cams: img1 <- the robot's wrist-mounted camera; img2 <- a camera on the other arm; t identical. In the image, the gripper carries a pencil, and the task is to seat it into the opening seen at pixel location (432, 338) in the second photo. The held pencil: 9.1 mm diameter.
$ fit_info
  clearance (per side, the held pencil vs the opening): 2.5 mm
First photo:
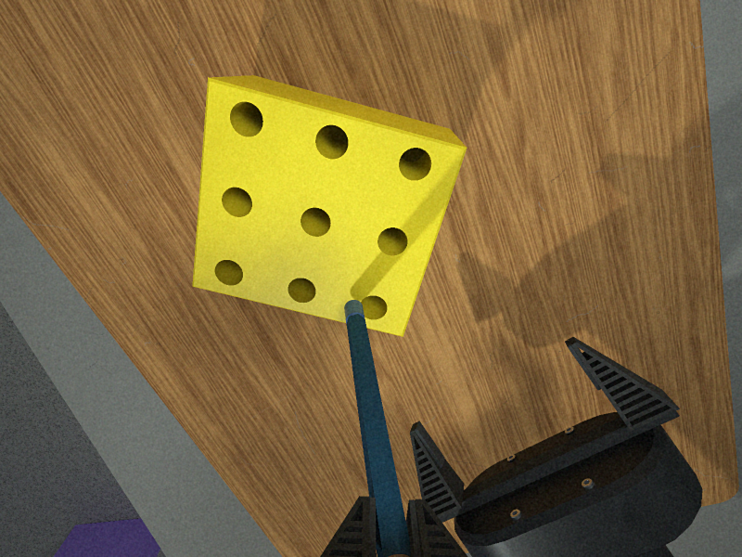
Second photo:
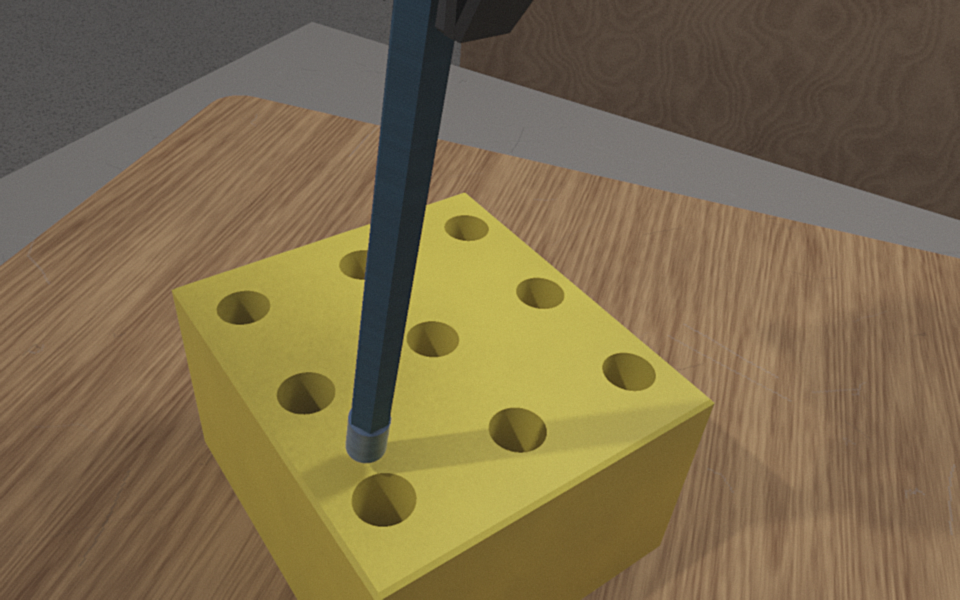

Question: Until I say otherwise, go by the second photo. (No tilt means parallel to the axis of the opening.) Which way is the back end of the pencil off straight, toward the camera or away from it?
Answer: Toward the camera, by 9°.
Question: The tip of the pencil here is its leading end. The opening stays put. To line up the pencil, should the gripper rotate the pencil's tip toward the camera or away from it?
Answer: Rotate the tip 9° toward the camera.
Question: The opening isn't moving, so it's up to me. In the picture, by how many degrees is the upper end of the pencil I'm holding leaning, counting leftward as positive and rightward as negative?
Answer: -5°
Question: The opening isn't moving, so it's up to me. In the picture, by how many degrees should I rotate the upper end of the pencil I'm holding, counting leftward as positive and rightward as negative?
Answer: 5°
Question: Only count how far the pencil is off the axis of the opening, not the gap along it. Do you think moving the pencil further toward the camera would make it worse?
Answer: Yes
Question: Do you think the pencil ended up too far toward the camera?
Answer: Yes
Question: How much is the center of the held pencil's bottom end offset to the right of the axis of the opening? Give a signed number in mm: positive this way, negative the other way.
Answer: -15.7
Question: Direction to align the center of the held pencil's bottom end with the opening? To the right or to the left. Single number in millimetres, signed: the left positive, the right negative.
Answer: -15.7
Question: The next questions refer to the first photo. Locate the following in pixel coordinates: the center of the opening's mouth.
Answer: (315, 222)
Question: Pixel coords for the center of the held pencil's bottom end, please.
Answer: (353, 306)
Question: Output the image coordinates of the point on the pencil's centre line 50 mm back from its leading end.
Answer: (364, 374)
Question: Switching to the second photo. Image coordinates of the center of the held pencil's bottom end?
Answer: (365, 447)
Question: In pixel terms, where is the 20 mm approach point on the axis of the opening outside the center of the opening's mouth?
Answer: (435, 280)
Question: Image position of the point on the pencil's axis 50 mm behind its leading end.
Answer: (385, 302)
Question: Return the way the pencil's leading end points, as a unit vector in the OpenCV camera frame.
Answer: [-0.17, 0.64, 0.75]
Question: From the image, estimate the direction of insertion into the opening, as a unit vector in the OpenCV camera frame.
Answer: [-0.07, 0.76, 0.65]
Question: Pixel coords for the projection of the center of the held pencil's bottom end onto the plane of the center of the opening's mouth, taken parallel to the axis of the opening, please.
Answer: (366, 464)
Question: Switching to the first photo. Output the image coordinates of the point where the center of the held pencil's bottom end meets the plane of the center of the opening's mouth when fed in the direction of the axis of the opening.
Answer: (354, 300)
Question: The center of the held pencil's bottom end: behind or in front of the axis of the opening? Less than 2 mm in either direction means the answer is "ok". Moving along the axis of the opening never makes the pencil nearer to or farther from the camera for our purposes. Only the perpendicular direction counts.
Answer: Behind
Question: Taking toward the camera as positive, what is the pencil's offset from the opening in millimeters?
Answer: -34.0 mm
